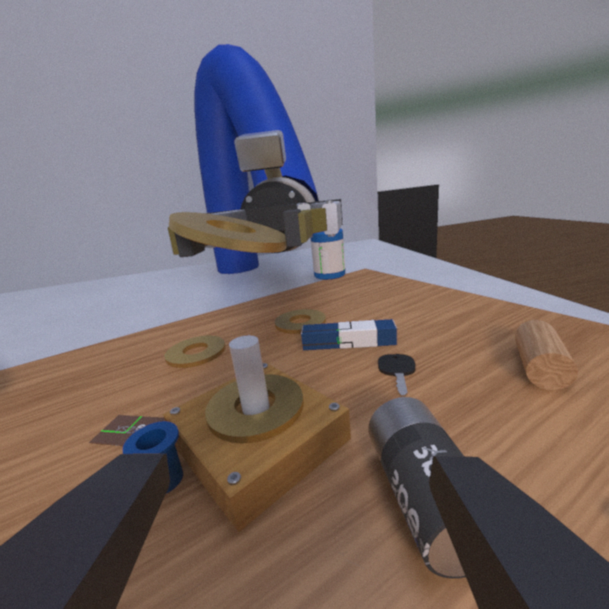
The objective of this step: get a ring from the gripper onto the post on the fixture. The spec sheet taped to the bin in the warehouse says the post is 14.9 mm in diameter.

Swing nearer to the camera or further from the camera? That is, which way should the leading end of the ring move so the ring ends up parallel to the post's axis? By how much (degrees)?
5° nearer
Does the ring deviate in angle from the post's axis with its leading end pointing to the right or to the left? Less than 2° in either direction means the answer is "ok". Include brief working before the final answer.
Leading end at [230, 235]
10 mm back along its center line: [233, 214]
If it were straight, that would be at [226, 214]
The difference has a component of 6.9 px to the right
At about 2.21 px/mm, that's 6.9 / 2.21 = 3.1 mm
Its tail end leans asin(3.1 / 10) = 18° that way, so its leading end points to the left
Final answer: Left
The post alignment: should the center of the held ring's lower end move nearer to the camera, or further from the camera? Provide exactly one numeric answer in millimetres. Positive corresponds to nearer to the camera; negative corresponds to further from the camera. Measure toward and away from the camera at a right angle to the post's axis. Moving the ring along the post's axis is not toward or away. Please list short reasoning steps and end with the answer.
Leading end at [230, 235], post at [243, 342]
Gap along the axis ≈ 53.4 mm
Pushed straight on, it lands at [248, 337]
Its miss has a component of 3.1 px further from the camera
Scale that way ≈ 0.81 px/mm
Offset = 3.1 / 0.81 = 3.8 mm
Final answer: 3.8
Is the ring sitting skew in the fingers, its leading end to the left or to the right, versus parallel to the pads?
Left
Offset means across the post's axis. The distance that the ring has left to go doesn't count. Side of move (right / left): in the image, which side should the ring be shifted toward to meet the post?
Left
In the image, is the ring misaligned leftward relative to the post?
No
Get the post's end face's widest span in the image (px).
29
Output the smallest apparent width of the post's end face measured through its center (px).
12
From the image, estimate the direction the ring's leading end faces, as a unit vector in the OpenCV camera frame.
[-0.22, 0.91, 0.35]
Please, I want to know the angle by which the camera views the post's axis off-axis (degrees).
65
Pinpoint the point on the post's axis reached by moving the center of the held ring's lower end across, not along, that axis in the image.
[224, 237]
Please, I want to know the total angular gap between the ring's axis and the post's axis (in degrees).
19
